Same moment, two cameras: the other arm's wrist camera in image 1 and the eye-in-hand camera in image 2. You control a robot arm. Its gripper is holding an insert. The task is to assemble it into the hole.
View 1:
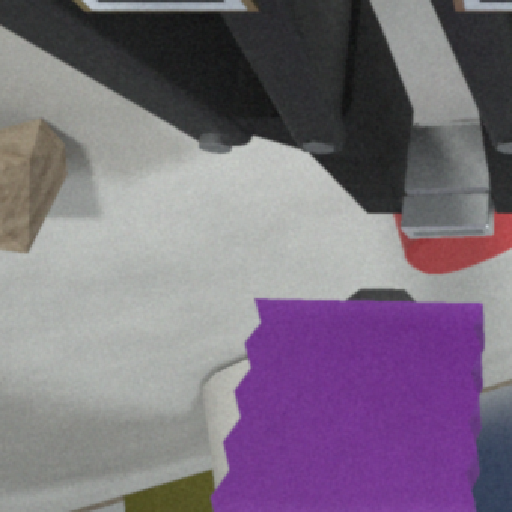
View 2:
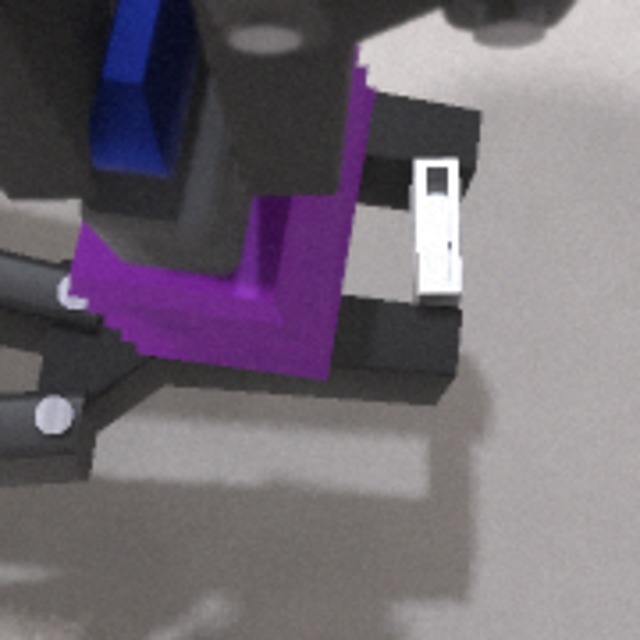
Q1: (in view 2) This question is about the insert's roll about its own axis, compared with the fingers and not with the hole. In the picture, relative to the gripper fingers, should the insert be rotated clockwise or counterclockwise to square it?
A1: It should be rotated counterclockwise.
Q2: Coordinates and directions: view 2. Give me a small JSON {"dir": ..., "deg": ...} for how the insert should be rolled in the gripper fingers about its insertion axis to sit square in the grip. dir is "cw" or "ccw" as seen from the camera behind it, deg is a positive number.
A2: {"dir": "ccw", "deg": 10}
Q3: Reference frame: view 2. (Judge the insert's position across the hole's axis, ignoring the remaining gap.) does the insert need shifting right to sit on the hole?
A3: yes
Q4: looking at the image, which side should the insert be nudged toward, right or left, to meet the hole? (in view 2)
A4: right
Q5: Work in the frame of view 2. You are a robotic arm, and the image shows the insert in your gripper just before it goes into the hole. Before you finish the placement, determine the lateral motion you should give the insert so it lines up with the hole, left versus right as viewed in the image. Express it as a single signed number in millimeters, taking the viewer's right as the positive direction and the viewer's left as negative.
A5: +20 mm
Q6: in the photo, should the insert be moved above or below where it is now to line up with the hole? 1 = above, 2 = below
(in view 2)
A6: 1
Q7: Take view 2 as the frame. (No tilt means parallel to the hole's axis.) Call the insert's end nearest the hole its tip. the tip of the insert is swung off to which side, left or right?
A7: right
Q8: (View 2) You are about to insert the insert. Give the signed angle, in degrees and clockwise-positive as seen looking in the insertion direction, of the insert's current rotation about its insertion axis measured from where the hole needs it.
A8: +10°
